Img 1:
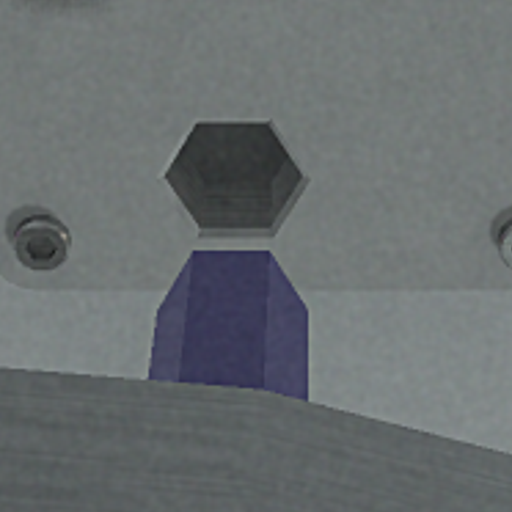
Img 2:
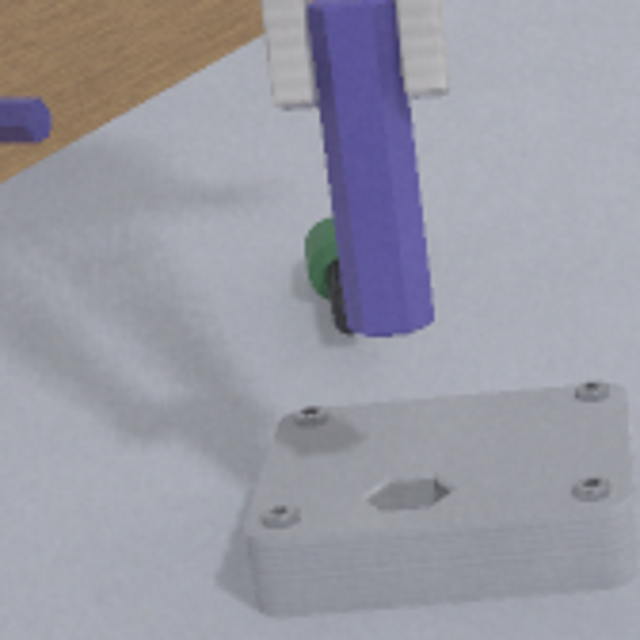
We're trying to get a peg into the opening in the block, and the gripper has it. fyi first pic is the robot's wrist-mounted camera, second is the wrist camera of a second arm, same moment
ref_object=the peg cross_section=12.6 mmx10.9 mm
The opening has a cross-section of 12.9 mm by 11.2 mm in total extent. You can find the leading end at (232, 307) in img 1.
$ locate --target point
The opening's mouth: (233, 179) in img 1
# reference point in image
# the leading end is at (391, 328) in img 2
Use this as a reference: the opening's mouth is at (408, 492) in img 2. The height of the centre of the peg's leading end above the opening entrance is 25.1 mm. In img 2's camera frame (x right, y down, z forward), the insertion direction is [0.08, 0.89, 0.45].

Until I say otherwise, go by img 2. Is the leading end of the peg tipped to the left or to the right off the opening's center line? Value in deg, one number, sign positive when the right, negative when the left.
-1

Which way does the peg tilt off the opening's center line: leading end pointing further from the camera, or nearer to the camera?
nearer

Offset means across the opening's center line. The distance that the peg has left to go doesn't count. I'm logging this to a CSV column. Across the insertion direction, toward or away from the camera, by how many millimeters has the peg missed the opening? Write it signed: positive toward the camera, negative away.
-1.1

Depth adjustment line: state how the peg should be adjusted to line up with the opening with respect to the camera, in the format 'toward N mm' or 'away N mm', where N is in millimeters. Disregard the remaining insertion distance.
toward 1.1 mm
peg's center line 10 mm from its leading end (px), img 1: (229, 359)
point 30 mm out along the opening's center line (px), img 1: (219, 350)
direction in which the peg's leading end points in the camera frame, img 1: [-0.01, -0.45, 0.89]
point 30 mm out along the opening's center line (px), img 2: (379, 298)
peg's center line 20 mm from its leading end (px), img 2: (374, 188)
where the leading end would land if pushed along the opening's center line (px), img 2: (415, 488)
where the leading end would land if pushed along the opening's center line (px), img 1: (243, 167)
